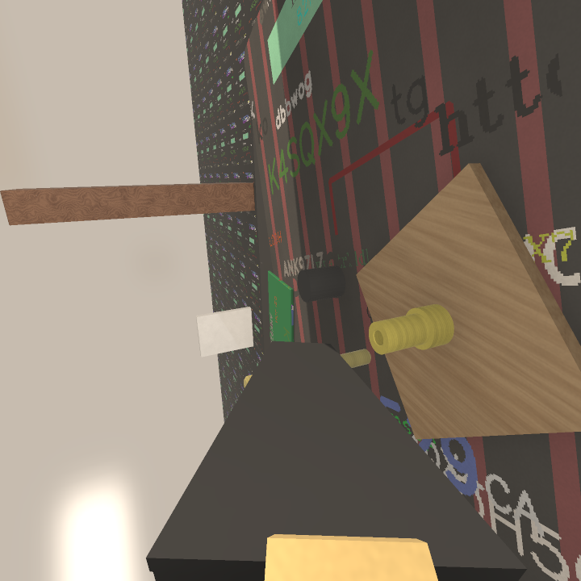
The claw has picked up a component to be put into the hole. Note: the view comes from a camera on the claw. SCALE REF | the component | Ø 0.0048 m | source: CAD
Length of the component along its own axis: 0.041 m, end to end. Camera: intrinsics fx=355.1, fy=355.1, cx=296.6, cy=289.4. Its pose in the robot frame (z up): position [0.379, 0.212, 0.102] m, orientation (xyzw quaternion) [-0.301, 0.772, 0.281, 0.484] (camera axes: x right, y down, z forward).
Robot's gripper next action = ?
Swing the component's back end 5° away from the viewer, pivoting on its tip. Shift the component 4.9 mm toward the top of the picture and 6.1 mm away from the viewer. Then push it straight in.
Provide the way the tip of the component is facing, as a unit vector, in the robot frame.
[0.03, 0.08, -1.00]
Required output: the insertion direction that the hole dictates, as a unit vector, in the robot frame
[0.00, 0.00, -1.00]
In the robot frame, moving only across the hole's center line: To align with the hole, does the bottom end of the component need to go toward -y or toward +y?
+y
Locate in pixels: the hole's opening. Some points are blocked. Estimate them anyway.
(378, 338)
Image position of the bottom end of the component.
(367, 355)
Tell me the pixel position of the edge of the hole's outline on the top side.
(376, 330)
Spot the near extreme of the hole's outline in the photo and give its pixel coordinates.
(382, 337)
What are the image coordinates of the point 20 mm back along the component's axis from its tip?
(313, 369)
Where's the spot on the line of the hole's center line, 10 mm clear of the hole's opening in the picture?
(353, 343)
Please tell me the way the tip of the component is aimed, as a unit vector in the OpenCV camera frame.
[0.89, -0.11, 0.45]
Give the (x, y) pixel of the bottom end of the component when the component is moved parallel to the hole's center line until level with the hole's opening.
(392, 349)
